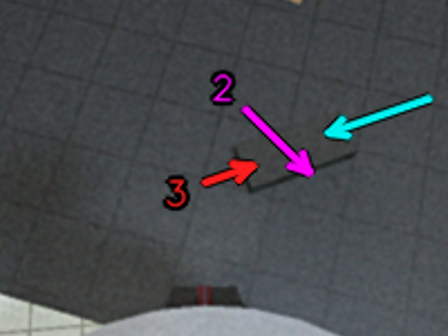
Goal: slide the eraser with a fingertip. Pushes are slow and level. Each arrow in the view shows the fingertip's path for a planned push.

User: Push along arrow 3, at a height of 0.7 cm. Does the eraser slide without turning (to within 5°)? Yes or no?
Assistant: Yes
